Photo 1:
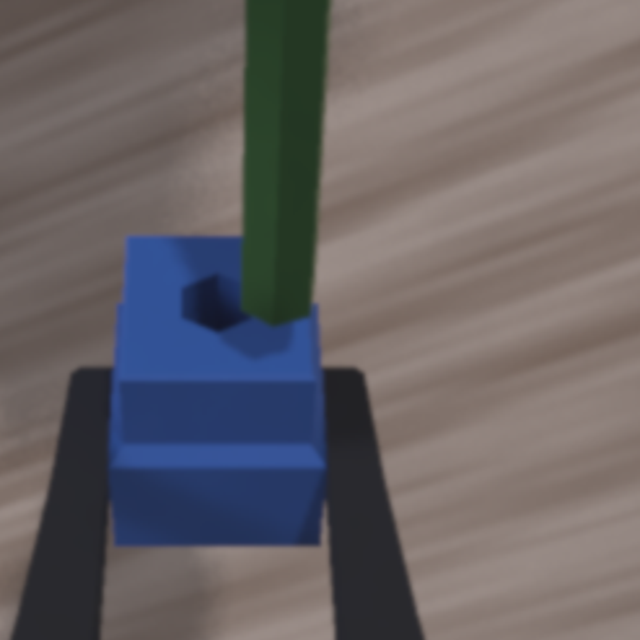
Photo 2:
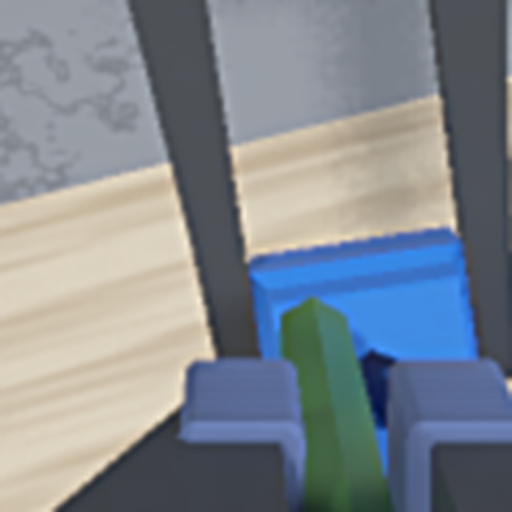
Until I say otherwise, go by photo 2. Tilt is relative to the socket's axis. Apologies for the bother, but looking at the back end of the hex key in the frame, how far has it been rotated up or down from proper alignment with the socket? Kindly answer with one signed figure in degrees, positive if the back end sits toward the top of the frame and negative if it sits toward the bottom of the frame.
-2.1°
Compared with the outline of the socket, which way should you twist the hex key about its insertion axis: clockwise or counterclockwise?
Twist it counterclockwise.
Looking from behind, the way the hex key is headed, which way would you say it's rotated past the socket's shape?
Clockwise.
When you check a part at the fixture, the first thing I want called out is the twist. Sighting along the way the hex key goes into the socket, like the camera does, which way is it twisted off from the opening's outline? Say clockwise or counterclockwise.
clockwise
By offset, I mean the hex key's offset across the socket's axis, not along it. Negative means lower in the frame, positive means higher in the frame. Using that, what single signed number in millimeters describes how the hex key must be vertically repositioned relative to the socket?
-6.9 mm
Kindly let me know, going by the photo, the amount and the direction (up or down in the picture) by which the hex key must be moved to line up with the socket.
Down, 6.9 mm
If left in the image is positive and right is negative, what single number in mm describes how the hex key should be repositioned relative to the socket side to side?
-6.5 mm
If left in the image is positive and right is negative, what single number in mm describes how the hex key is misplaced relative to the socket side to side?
+6.5 mm
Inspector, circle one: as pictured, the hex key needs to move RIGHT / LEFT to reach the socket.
Right
